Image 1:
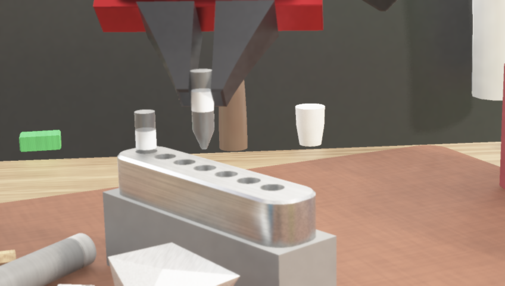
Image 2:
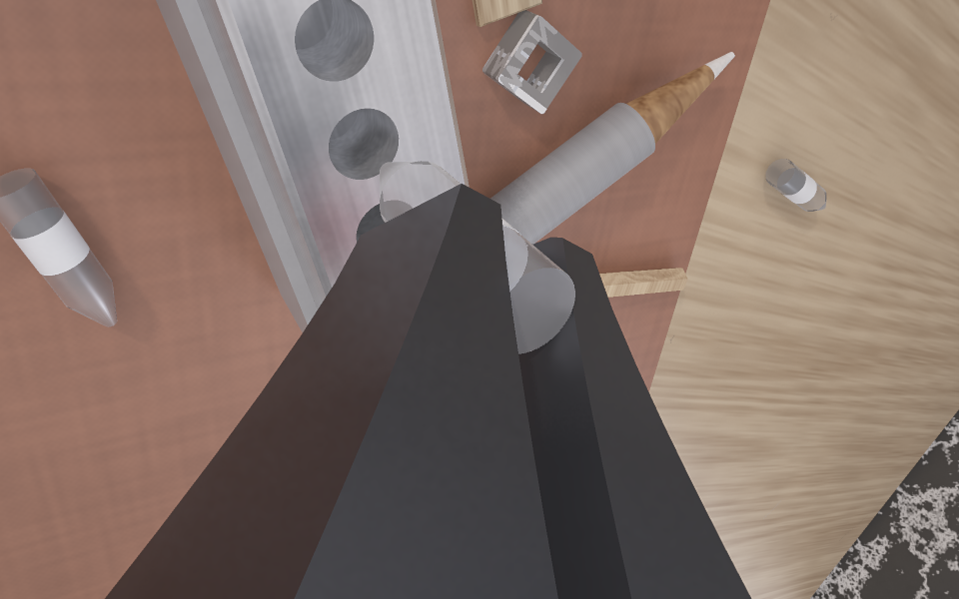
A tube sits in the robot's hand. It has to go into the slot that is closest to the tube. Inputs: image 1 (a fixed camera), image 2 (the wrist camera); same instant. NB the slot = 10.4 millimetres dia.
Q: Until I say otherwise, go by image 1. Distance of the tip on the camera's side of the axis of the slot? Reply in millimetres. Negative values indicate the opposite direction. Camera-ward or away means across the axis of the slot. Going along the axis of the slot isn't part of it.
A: -0.3

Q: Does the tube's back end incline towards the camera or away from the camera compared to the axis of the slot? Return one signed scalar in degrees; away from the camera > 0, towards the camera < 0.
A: 0
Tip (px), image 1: x=204, y=148
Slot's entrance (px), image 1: x=204, y=167
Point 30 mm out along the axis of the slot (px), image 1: x=202, y=101
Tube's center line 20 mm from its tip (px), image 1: x=202, y=104
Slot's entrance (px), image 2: x=364, y=144
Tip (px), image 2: x=388, y=170
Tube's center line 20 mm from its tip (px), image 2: x=460, y=240
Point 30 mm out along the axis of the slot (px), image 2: x=466, y=243
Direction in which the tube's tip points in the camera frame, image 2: [-0.48, -0.51, 0.71]
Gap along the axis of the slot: 8.8 mm
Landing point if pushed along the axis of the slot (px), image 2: x=363, y=146
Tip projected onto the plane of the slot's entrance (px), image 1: x=204, y=167

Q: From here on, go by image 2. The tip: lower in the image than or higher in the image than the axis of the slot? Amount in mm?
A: 0.2 mm lower
